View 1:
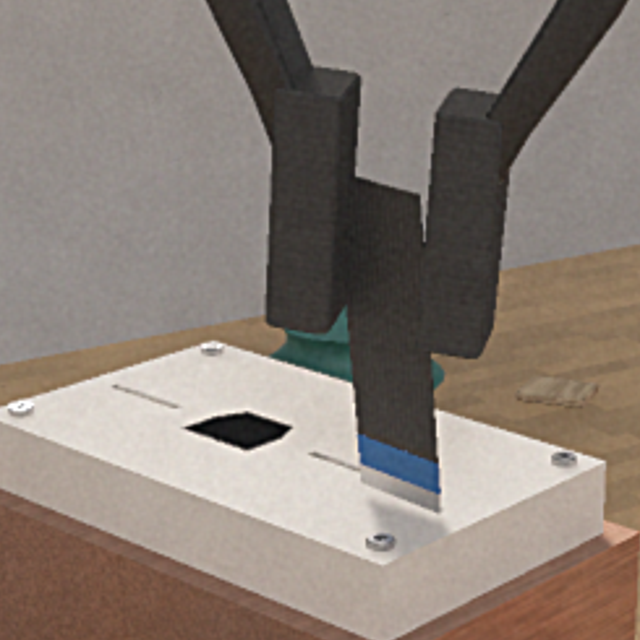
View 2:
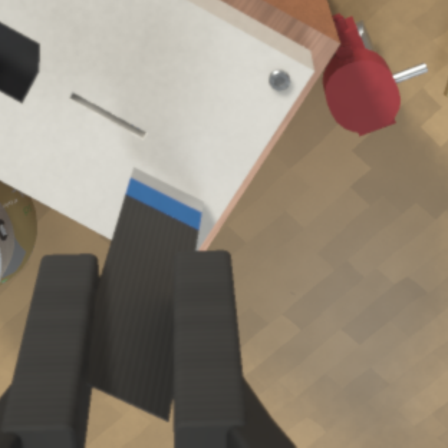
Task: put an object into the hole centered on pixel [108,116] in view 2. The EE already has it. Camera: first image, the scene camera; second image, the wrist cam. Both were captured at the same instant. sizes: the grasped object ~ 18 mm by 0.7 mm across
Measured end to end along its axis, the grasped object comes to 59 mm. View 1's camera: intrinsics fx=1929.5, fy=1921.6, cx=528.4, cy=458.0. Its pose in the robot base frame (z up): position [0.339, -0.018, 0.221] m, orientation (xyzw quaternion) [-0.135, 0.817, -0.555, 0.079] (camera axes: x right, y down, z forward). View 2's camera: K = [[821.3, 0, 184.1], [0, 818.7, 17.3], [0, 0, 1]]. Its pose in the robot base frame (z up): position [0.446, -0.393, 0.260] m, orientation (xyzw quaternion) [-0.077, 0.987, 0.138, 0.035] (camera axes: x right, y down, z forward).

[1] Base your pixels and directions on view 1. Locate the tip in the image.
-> (401, 497)

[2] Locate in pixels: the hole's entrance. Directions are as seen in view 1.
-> (347, 465)

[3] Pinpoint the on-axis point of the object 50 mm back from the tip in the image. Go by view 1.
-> (380, 232)

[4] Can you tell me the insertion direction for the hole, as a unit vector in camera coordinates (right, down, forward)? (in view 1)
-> [-0.02, 0.93, 0.37]

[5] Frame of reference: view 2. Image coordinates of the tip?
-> (168, 185)

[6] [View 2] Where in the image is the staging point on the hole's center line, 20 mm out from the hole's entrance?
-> (90, 153)

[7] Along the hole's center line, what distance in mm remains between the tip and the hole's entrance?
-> 1.4 mm

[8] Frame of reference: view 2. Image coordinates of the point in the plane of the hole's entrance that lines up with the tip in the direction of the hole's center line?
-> (169, 182)

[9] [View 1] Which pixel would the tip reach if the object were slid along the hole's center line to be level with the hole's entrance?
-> (401, 505)

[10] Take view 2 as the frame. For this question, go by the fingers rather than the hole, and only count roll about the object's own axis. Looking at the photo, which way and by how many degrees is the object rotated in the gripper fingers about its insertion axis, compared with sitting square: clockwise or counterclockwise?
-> clockwise, 28°

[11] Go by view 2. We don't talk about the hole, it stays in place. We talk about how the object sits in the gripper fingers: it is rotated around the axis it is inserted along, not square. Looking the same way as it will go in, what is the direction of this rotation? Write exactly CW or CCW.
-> CW

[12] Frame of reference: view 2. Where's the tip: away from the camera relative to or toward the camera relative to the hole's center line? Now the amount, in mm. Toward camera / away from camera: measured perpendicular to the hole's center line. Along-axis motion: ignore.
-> Away, 10.8 mm

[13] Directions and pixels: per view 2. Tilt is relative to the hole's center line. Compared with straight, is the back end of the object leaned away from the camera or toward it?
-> Away from the camera

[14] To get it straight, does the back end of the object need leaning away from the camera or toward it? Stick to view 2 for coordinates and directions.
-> Toward the camera

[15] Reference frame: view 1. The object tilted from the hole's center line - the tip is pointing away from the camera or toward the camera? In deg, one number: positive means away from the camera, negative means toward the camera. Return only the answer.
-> 8

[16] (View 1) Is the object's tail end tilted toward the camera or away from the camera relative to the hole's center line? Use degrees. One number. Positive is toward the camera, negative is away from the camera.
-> 8
